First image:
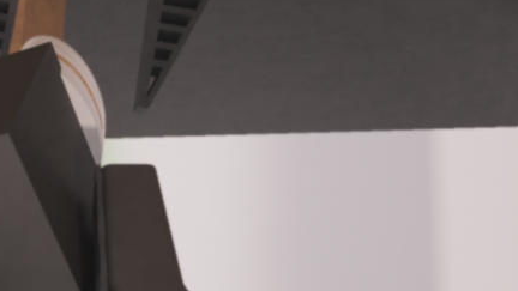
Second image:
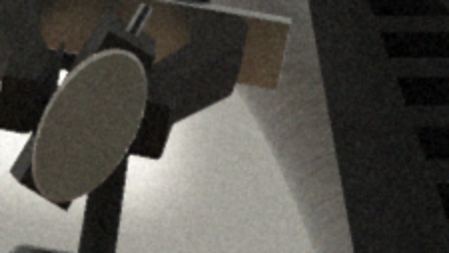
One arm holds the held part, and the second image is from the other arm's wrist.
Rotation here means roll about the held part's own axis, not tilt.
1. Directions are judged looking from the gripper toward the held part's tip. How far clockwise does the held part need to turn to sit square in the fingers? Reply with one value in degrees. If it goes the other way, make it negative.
20.2

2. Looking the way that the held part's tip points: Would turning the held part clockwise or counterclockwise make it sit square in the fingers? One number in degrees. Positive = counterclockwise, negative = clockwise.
-20.2

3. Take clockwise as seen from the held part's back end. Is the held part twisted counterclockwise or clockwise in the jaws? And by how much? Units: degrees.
Counterclockwise, 20.2 degrees
